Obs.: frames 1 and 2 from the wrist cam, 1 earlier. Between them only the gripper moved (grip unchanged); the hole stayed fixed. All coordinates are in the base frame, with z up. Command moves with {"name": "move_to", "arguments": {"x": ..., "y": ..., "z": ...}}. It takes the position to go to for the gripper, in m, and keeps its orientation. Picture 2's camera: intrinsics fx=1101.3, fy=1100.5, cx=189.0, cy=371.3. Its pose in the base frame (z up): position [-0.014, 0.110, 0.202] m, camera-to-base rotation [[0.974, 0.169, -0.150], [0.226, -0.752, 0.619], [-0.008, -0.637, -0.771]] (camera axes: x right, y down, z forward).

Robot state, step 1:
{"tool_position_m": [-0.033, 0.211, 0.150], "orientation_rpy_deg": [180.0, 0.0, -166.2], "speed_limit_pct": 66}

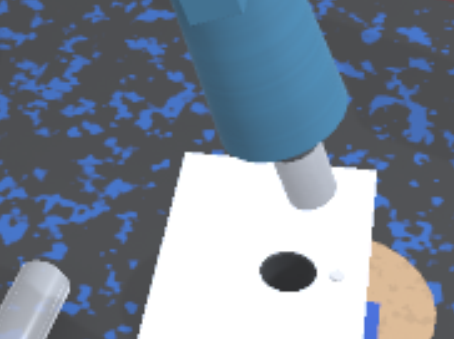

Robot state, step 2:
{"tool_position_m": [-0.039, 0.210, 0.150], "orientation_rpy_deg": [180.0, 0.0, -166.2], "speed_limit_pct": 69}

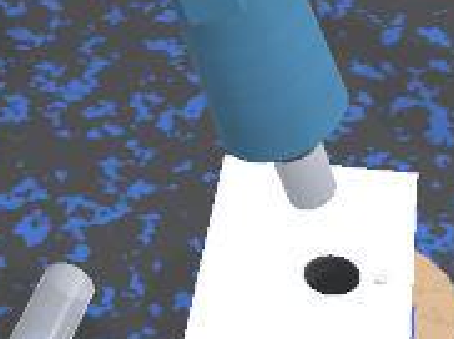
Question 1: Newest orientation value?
[180.0, 0.0, -166.2]
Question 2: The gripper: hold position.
{"name": "move_to", "arguments": {"x": -0.039, "y": 0.210, "z": 0.150}}
